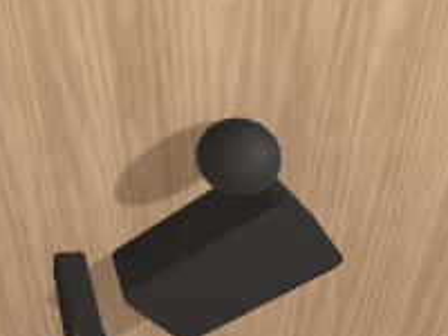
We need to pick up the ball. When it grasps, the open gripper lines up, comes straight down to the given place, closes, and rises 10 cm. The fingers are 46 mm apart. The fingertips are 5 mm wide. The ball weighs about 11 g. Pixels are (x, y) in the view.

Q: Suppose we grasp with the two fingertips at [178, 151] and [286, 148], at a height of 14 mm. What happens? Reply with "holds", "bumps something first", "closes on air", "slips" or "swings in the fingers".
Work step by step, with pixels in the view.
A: Way in: clear.
The fingers overlap it by 19 mm from their tips.
Width at the pads: 31 mm
Once gripped, the pads press on it head-on.
Weight: about 11 g
Center of mass: [237, 156], 1 mm horizontally from the middle of where it's gripped
The pads can hold that.
Answer: holds
